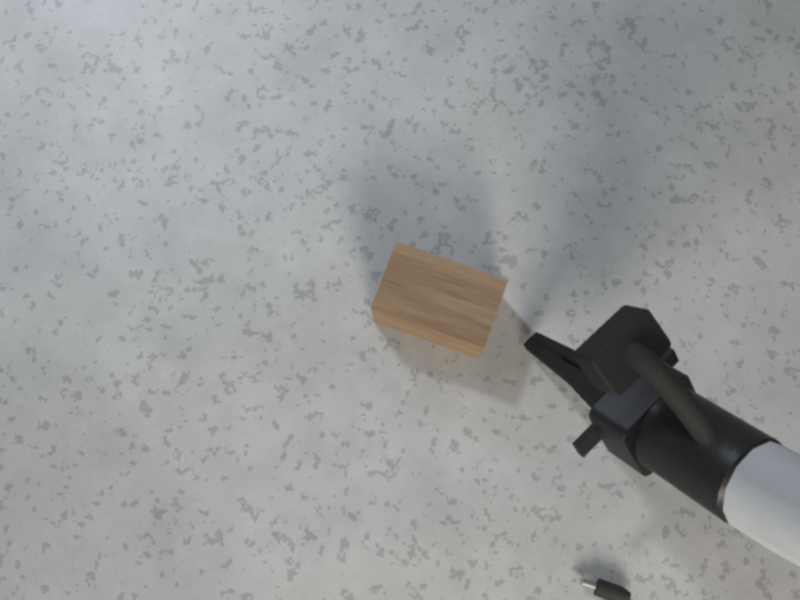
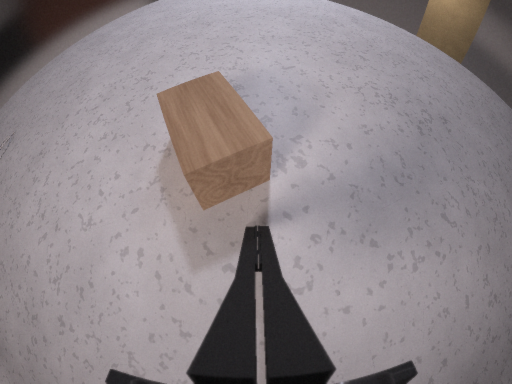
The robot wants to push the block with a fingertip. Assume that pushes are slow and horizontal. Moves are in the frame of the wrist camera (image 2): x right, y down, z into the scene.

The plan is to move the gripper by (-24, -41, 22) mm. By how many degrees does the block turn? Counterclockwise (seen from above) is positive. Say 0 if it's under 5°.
0

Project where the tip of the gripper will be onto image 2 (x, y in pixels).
(223, 166)

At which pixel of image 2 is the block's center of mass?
(210, 133)

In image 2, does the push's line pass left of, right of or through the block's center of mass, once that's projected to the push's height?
Through it

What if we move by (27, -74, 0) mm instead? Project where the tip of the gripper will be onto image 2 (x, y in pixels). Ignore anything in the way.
(298, 112)

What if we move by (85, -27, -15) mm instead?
(393, 186)
